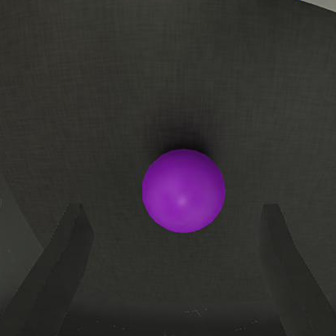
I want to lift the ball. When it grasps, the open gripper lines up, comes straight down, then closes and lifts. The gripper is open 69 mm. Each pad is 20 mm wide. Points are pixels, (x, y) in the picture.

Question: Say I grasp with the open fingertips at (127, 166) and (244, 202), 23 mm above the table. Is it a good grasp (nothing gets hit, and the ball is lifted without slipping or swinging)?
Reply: Yes.
